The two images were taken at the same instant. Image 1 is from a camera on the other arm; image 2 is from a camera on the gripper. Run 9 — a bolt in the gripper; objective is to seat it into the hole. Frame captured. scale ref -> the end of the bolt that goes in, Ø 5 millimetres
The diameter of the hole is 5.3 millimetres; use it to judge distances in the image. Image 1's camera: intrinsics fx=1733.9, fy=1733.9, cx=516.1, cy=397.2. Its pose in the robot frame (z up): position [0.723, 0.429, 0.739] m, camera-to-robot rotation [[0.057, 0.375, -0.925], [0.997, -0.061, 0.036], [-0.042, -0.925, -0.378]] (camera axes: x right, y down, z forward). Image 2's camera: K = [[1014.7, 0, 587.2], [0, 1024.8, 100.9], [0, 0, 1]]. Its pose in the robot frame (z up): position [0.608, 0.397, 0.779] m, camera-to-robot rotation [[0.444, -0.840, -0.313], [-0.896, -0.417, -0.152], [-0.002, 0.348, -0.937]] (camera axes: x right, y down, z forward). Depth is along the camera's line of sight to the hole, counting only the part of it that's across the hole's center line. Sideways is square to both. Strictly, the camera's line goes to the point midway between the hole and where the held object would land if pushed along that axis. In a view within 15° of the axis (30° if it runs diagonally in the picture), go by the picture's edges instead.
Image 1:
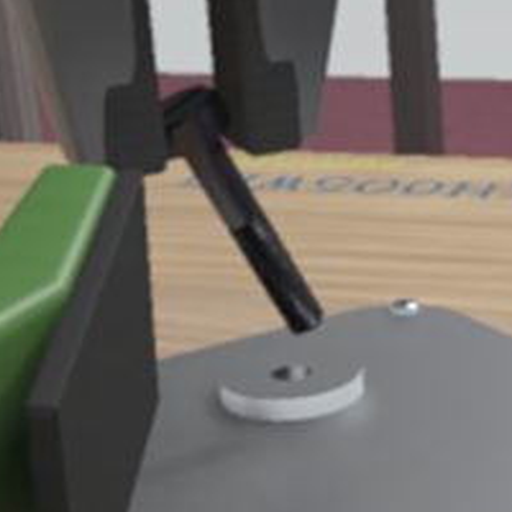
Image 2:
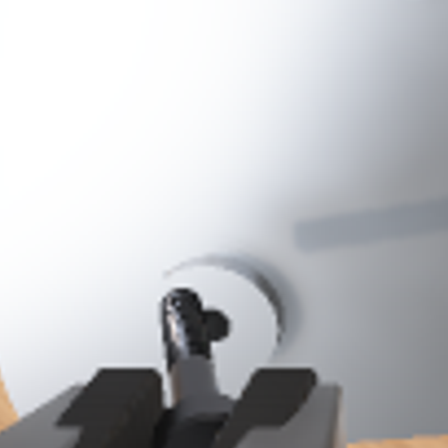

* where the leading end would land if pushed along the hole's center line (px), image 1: (314, 395)
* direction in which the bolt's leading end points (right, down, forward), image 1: [0.40, 0.74, 0.54]

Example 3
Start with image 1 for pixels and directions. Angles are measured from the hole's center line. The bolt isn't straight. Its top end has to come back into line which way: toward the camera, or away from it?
away

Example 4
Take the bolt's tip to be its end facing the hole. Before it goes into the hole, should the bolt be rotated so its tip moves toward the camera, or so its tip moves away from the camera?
It should be rotated so its tip moves toward the camera.
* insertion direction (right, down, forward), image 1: [0.04, 0.93, 0.38]
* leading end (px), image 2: (180, 304)
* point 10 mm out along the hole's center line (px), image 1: (283, 298)
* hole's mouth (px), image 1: (290, 373)

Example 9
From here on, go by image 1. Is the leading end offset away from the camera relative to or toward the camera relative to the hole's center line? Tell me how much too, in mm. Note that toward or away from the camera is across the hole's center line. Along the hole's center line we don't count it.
toward, 8.5 mm

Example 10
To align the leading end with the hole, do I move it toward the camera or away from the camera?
away
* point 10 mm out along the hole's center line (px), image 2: (184, 368)

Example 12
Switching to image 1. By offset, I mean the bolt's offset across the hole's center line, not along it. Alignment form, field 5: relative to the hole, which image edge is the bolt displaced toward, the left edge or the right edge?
Right edge

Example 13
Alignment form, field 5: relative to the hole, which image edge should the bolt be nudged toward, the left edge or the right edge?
Left edge

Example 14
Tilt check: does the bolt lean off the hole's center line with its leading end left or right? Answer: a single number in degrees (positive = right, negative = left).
22.9

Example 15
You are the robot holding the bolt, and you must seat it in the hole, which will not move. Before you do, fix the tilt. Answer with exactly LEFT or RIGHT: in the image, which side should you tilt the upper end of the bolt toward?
RIGHT
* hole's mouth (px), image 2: (212, 324)
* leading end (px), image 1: (308, 323)
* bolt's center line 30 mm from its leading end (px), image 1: (183, 118)
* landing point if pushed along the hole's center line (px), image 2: (207, 266)
